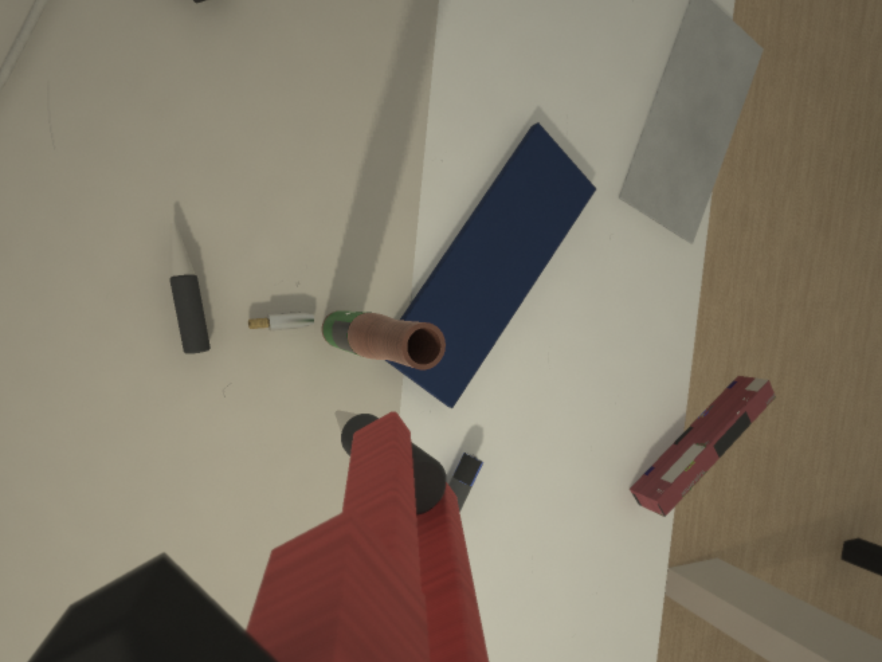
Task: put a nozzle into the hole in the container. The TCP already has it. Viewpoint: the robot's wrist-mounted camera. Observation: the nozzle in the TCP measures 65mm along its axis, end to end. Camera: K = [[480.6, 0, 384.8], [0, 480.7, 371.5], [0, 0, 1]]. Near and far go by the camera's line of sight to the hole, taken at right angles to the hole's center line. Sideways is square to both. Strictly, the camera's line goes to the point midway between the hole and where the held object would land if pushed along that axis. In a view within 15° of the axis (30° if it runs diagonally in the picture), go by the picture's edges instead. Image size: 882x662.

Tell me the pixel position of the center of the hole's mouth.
(424, 346)

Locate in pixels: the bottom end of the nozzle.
(338, 413)

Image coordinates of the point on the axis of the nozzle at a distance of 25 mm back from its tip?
(361, 434)

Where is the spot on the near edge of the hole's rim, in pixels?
(408, 338)

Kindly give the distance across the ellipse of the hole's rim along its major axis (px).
37

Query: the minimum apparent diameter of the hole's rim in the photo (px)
33

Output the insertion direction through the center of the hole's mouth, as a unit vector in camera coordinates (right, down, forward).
[-0.34, -0.13, 0.93]

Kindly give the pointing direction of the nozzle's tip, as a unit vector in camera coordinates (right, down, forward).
[-0.36, -0.16, 0.92]

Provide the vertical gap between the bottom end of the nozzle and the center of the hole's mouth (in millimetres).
2.2

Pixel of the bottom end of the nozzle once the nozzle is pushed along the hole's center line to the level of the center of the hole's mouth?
(336, 412)

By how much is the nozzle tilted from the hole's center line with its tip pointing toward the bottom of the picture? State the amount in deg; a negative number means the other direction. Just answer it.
-1.0

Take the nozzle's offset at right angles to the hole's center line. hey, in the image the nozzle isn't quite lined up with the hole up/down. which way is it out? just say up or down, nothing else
down

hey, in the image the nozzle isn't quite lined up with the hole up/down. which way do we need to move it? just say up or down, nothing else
up

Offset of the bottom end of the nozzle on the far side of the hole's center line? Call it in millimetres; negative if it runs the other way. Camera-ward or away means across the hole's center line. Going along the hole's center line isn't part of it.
-20.1

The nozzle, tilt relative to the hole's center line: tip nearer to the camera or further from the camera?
Nearer

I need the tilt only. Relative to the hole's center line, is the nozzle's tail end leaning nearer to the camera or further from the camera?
Further
